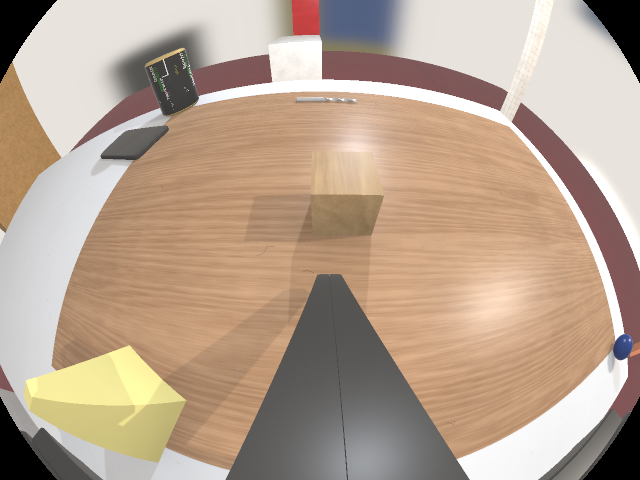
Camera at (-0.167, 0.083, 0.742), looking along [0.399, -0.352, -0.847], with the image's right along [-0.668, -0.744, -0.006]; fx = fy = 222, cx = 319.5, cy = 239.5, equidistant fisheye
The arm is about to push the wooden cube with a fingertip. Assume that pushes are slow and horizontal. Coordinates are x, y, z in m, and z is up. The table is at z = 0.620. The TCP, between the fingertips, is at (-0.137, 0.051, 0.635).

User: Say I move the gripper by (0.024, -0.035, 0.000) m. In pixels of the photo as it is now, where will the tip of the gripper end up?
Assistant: (343, 214)

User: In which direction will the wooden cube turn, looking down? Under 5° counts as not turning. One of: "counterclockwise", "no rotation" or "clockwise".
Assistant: no rotation
